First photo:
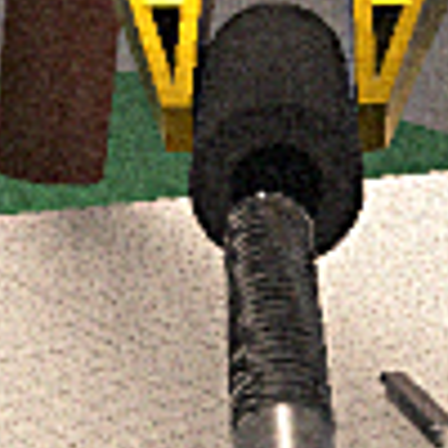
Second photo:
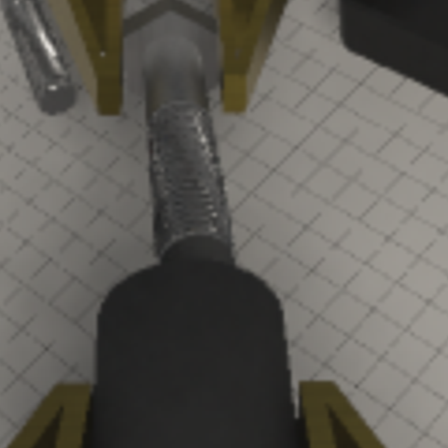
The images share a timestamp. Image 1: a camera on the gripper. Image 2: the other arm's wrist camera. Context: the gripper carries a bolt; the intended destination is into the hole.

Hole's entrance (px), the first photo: (277, 188)
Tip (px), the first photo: (267, 228)
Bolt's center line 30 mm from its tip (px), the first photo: (278, 377)
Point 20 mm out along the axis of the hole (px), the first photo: (277, 249)
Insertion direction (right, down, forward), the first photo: [-0.03, -0.47, 0.88]
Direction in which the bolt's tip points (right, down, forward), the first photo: [-0.07, -0.62, 0.78]
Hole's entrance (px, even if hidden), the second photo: (190, 322)
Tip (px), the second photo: (197, 265)
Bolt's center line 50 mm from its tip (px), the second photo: (177, 107)
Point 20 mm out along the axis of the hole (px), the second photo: (186, 220)
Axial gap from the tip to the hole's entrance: 11.5 mm
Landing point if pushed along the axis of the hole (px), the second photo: (200, 326)
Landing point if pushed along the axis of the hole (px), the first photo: (268, 195)
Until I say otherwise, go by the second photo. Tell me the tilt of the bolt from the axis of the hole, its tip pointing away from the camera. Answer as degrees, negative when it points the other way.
-11
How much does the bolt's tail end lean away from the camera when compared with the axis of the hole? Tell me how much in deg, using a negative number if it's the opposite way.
11
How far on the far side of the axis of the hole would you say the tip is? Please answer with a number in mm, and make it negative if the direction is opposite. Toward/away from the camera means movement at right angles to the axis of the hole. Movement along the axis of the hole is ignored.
1.0
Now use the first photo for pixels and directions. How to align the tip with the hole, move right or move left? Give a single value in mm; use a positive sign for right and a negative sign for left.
1.3
